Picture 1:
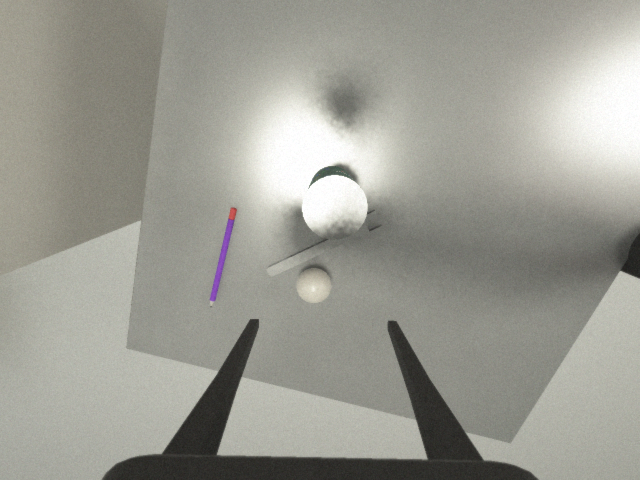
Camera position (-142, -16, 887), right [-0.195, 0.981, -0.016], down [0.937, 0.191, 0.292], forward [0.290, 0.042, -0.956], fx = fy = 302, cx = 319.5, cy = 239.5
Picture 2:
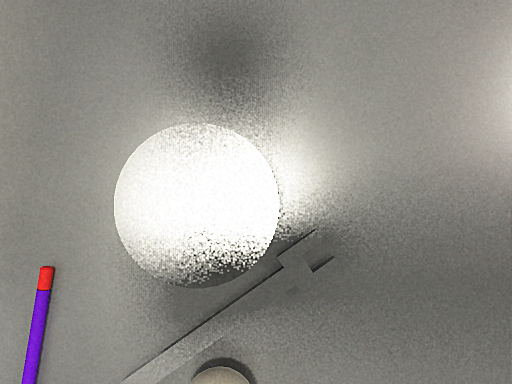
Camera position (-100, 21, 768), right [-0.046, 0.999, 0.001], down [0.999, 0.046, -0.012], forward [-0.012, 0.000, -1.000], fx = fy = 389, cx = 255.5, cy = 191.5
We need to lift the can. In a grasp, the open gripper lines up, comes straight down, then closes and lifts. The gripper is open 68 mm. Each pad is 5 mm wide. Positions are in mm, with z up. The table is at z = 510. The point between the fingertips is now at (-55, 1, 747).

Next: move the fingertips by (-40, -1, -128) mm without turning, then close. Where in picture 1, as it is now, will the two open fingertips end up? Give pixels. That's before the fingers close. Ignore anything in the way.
(293, 205) and (369, 206)

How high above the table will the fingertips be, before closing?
109 mm

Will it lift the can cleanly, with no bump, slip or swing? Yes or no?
Yes
